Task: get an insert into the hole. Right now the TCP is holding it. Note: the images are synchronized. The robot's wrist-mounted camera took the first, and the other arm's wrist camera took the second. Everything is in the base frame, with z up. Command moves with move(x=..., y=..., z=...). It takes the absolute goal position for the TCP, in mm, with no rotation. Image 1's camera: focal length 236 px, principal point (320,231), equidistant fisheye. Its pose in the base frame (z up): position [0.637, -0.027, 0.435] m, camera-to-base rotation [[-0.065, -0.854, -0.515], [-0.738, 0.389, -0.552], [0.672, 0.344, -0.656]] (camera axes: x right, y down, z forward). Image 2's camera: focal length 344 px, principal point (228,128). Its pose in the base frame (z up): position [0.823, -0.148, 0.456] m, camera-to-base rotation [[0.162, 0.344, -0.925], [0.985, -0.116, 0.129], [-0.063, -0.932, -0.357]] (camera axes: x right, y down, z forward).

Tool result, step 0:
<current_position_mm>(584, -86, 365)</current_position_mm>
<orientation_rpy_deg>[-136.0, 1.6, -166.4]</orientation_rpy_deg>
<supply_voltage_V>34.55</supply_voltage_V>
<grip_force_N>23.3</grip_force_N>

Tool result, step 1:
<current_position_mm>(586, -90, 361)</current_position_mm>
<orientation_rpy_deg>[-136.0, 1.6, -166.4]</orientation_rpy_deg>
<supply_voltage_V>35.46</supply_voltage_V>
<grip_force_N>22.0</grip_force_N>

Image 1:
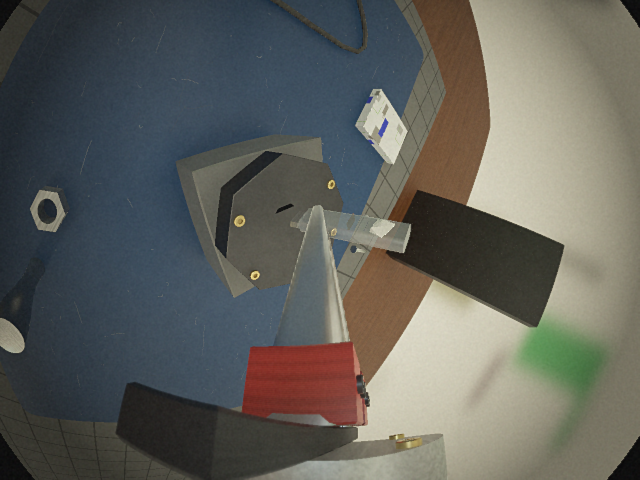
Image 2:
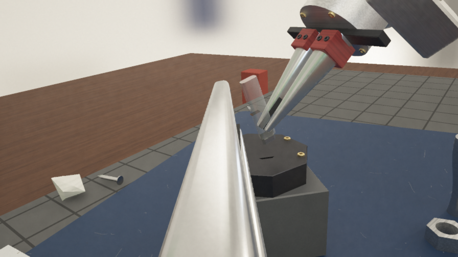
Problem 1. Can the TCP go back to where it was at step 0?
move(x=584, y=-86, z=365)

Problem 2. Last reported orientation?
[-136.0, 1.6, -166.4]
